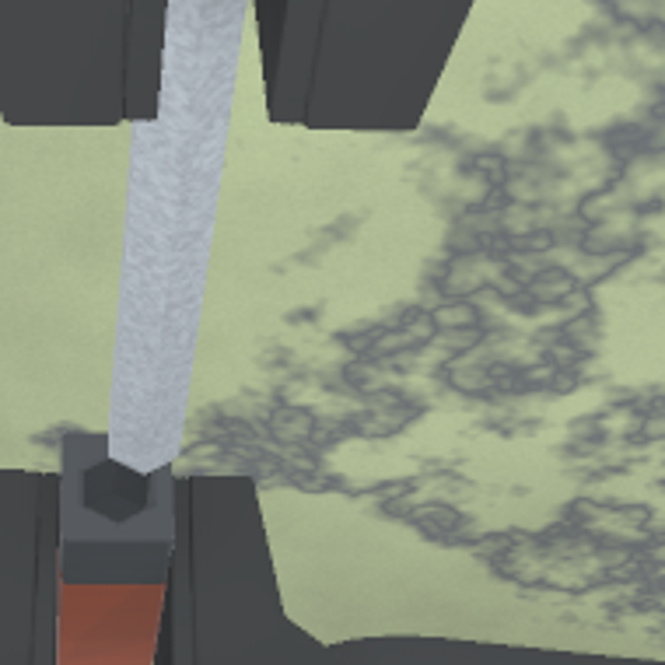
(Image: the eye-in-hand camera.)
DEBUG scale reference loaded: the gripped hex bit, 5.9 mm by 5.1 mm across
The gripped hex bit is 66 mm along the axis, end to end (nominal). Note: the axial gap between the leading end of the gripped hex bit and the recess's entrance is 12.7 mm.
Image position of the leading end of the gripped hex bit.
(143, 441)
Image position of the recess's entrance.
(117, 486)
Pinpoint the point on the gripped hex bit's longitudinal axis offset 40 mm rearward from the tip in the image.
(184, 74)
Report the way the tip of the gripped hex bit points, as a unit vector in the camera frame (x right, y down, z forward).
[-0.02, 0.51, 0.86]
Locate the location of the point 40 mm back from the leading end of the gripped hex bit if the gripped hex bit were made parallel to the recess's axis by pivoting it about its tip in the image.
(184, 74)
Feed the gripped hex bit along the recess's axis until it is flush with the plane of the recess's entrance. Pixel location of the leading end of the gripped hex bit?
(133, 520)
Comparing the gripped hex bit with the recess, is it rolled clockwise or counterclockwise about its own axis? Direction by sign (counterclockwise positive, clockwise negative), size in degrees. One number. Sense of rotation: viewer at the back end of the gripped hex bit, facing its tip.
0
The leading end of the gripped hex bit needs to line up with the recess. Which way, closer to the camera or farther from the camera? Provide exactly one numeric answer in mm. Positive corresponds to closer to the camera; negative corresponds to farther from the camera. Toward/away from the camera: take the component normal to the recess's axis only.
-3
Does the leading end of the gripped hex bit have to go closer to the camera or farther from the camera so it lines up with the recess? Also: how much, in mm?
Farther, 3 mm
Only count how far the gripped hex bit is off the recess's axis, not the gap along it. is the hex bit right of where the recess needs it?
yes
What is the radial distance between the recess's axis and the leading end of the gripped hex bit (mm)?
3 mm
